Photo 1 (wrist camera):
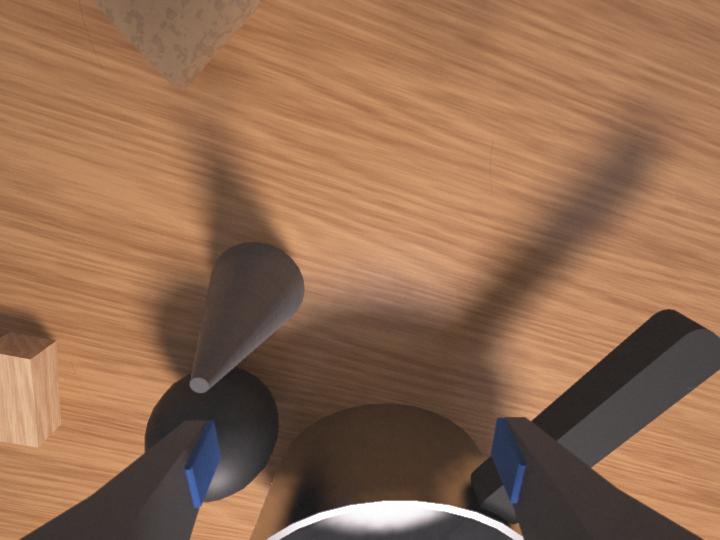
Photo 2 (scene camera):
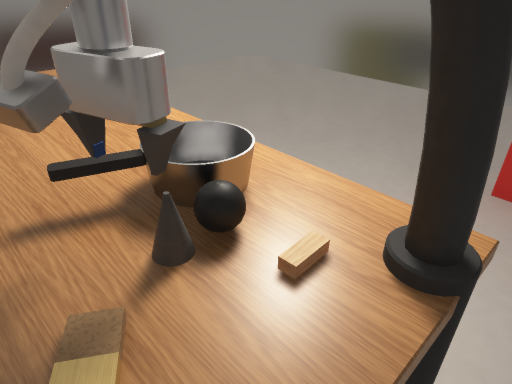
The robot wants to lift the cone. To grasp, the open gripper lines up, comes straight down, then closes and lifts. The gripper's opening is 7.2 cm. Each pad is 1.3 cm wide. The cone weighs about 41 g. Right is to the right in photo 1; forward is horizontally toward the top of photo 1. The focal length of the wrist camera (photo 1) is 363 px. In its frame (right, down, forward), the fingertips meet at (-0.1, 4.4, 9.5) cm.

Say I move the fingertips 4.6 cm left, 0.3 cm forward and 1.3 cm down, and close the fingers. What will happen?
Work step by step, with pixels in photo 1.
Open fingertips: (72, 397) and (321, 395)
Their height above the table: 7.8 cm
Way in: clear.
Between the pads: nothing. They close 0.5 cm short of it.
Answer: The fingers miss it, and close on air.
